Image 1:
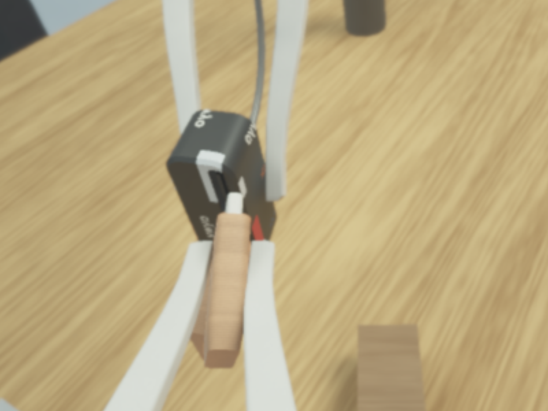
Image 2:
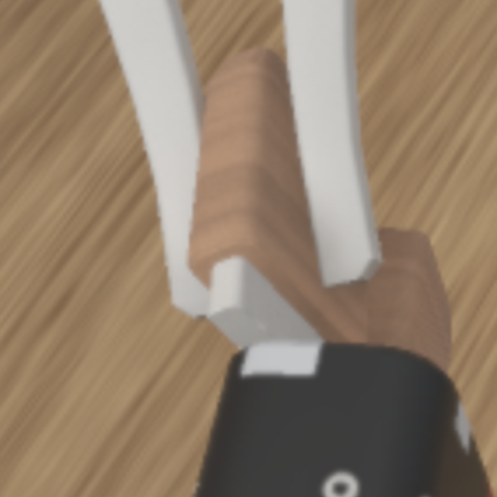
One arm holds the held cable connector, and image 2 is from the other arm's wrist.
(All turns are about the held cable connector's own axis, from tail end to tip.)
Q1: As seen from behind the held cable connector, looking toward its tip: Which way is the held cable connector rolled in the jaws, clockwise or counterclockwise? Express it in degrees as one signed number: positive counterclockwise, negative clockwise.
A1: -11.2

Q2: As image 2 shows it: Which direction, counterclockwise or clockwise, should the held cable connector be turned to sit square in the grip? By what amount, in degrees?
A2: Clockwise, 11.2 degrees

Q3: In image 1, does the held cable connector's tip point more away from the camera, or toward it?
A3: Away
